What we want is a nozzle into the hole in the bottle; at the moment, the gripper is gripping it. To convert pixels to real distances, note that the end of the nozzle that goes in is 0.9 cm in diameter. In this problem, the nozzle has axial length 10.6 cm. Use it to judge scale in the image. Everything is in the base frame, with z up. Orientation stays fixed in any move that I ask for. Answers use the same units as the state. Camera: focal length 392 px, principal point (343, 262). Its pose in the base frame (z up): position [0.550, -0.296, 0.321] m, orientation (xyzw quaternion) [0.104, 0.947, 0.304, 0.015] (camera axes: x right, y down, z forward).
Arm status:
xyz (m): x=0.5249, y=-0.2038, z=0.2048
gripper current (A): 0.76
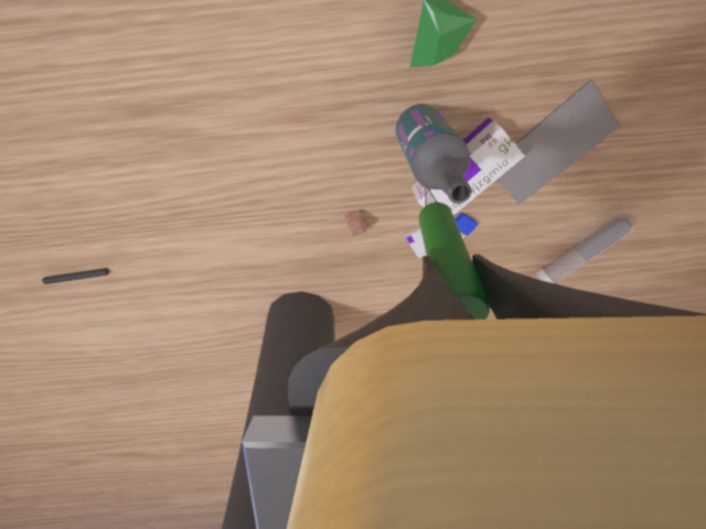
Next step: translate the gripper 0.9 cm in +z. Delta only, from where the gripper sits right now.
x=0.0000, y=0.0000, z=0.0090
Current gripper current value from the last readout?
0.76 A
